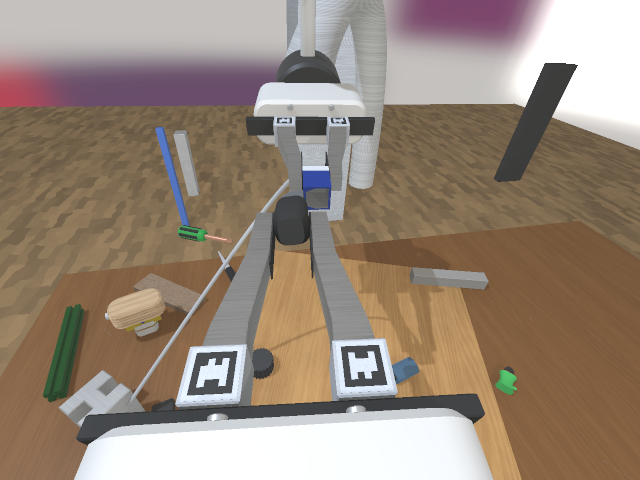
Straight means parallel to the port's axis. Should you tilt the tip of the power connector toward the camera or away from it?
toward
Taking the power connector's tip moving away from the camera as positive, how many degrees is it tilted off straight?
19°
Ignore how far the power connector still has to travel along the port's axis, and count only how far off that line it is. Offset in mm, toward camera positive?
3 mm
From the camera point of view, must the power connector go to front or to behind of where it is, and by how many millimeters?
To behind, 3 mm
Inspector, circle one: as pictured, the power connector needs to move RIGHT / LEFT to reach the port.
Right
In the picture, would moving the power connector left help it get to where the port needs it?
No
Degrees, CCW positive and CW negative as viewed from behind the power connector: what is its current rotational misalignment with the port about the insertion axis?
7°
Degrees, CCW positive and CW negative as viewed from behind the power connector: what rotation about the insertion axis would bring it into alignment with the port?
-7°
